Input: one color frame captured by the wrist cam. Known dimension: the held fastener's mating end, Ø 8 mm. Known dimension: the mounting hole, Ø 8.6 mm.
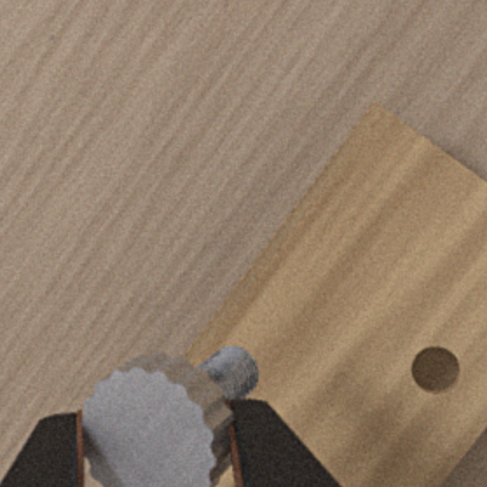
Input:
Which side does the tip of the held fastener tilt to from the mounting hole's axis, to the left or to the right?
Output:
right
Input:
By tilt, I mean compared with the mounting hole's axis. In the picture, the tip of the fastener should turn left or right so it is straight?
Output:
left
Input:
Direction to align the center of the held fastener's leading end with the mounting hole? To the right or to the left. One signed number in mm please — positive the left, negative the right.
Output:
-31.6
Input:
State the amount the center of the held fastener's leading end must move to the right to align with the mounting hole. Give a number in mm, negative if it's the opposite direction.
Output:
+31.6
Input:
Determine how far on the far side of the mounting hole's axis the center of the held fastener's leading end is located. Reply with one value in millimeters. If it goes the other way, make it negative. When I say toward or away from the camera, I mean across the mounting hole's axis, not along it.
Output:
-17.2
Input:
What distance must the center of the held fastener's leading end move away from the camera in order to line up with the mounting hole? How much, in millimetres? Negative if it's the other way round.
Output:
+17.2
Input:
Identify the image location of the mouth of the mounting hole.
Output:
(436, 370)
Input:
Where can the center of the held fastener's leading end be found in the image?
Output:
(235, 370)
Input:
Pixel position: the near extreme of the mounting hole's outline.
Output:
(430, 346)
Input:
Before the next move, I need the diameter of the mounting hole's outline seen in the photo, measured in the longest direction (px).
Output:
50 px
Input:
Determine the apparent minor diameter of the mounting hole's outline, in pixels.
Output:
47 px
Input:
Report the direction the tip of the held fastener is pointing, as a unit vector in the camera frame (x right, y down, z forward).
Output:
[0.46, -0.01, 0.89]
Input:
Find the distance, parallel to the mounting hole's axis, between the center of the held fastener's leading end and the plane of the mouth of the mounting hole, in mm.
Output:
32.9 mm
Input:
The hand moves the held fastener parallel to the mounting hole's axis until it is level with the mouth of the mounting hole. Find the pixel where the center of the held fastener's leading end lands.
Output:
(239, 311)
